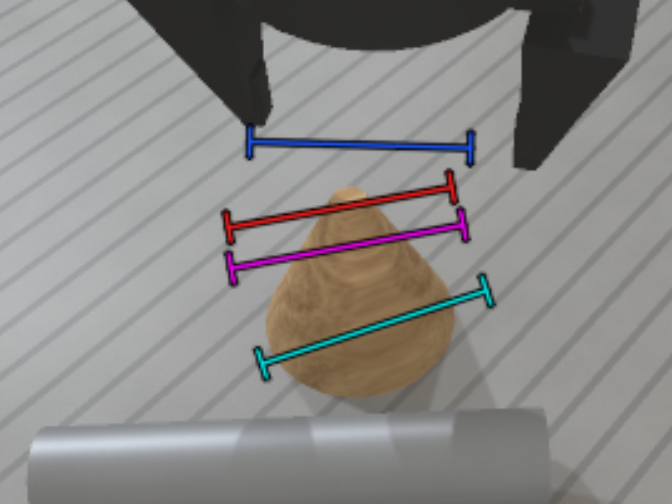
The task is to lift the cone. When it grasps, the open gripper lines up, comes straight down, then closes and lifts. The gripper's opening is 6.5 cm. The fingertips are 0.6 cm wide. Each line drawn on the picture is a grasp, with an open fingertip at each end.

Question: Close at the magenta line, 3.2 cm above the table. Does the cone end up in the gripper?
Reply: Yes.
